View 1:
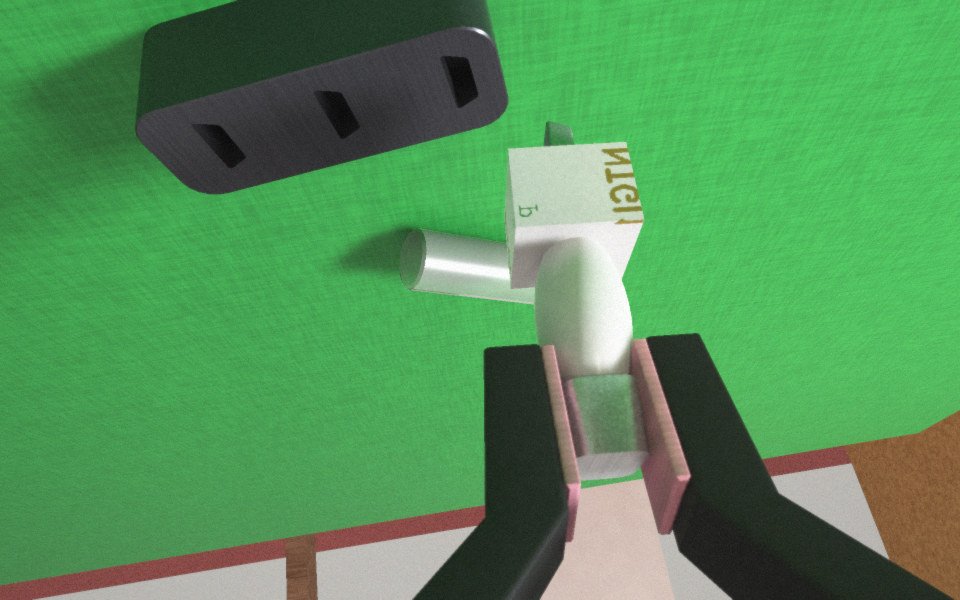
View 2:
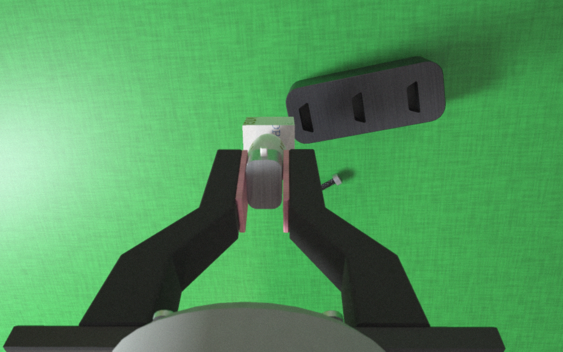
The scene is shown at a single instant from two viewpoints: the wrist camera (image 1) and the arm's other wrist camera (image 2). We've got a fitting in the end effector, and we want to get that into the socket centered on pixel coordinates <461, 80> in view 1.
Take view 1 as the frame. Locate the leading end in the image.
[555, 145]

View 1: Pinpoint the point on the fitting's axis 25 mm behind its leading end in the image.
[571, 252]

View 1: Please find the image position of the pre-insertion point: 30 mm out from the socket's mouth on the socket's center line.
[481, 192]

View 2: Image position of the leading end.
[271, 135]

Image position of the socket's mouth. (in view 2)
[305, 118]

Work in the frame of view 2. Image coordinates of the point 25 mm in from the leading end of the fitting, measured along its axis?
[269, 150]

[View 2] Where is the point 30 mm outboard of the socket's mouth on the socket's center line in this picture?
[303, 133]

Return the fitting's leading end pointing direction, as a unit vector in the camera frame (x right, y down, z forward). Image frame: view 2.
[0.02, -0.36, 0.93]

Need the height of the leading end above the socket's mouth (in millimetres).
23

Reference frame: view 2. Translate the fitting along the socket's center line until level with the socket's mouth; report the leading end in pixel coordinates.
[276, 123]

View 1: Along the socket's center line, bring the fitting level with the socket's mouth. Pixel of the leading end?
[534, 62]

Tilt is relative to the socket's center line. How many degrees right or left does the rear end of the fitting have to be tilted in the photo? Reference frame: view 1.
4.4° right.

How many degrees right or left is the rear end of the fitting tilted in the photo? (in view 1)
4.4° left.

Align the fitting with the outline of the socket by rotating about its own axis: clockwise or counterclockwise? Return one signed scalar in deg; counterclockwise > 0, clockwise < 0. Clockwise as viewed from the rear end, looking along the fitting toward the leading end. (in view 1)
+11.7

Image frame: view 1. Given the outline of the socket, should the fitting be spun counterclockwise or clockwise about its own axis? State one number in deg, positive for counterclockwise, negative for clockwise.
+11.7

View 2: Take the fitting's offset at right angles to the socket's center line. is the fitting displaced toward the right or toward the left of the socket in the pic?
toward the left

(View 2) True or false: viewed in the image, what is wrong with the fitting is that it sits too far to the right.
False

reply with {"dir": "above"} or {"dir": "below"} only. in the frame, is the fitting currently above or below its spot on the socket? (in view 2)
{"dir": "below"}

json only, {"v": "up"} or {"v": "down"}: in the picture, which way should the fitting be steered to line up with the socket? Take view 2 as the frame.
{"v": "up"}

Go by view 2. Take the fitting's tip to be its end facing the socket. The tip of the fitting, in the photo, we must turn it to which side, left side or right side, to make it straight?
right
